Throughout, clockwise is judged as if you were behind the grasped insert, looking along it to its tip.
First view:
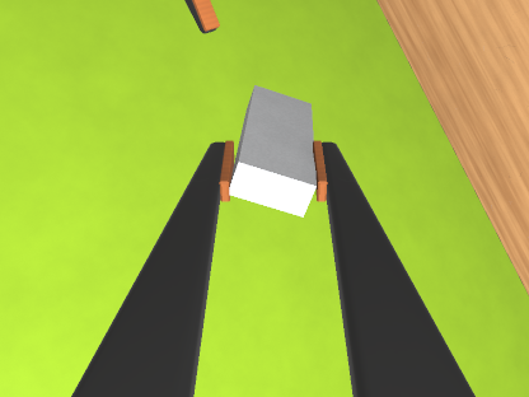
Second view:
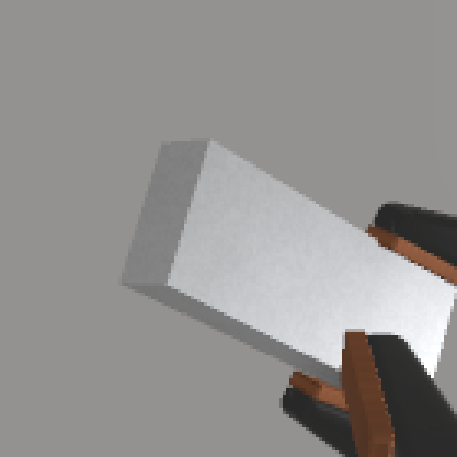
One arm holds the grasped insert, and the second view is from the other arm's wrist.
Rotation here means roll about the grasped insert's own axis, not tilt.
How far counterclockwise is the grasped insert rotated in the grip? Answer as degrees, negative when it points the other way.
-18.4
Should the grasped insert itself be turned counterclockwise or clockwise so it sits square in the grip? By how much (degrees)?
counterclockwise, 18.4 degrees
